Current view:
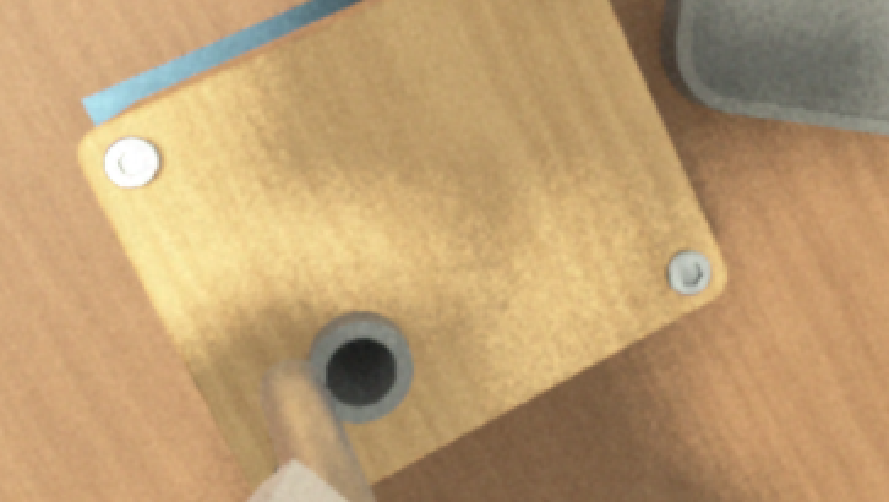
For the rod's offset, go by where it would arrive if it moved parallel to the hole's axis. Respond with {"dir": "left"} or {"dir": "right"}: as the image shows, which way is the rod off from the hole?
{"dir": "left"}

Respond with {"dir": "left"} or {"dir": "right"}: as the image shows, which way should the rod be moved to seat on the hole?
{"dir": "right"}

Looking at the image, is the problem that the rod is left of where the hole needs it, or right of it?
It's left of it.

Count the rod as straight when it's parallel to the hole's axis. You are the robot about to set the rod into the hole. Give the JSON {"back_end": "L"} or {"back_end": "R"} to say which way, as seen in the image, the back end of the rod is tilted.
{"back_end": "R"}

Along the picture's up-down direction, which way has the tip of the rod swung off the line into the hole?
Upward
